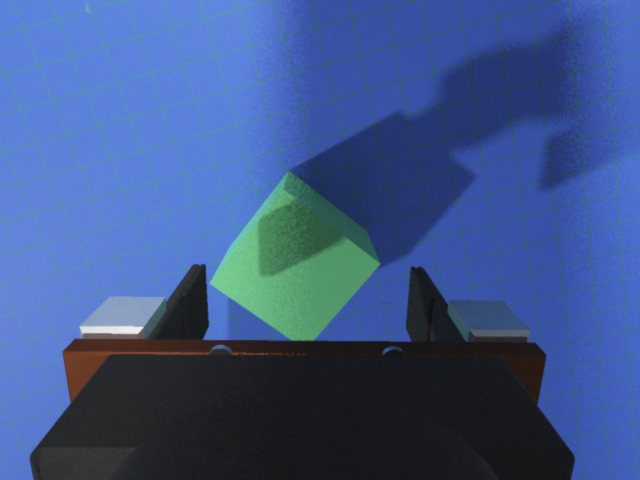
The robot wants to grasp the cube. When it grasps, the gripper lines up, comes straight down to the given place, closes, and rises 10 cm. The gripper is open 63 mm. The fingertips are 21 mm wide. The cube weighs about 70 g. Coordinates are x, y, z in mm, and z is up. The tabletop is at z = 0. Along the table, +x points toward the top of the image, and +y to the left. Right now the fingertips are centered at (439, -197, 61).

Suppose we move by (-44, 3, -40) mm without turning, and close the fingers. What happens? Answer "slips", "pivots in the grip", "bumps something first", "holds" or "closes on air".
closes on air

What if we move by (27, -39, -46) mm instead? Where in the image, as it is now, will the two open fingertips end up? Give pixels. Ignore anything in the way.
(326, 184) and (486, 186)

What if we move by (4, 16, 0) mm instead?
(156, 285) and (359, 287)

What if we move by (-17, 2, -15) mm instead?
(213, 322) and (390, 323)
